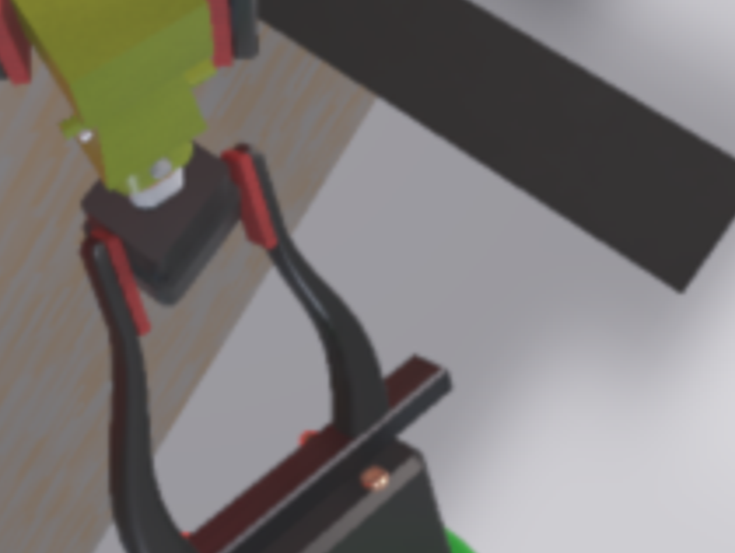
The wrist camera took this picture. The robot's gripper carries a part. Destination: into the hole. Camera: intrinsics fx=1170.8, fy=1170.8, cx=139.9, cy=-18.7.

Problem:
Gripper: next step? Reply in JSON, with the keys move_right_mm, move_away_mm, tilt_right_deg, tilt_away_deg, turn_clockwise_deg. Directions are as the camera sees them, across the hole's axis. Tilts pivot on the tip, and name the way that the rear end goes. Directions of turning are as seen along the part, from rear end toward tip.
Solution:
{"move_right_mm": -0.2, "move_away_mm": 4.7, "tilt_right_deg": 0, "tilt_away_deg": 0, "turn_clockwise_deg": -20}
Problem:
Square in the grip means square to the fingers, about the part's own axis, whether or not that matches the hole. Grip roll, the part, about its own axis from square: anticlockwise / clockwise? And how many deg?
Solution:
Anticlockwise, 29 degrees
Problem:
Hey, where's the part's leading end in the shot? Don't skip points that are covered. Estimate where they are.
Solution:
(155, 185)
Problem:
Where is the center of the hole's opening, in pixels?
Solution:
(154, 185)
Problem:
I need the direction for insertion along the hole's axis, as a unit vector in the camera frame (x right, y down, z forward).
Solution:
[0.10, 0.49, 0.87]
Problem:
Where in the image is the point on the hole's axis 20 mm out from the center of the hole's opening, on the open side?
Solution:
(142, 141)
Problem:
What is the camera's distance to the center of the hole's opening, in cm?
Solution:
20.0 cm
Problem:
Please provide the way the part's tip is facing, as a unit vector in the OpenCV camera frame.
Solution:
[0.10, 0.49, 0.87]
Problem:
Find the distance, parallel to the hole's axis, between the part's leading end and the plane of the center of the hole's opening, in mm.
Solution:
13.0 mm
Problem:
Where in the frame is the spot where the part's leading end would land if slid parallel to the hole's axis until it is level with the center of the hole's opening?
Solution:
(163, 211)
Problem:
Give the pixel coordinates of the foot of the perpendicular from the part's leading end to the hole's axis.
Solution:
(147, 158)
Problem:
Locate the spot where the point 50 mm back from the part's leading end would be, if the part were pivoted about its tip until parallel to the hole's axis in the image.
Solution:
(117, 43)
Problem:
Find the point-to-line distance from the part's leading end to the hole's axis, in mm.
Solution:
4.7 mm
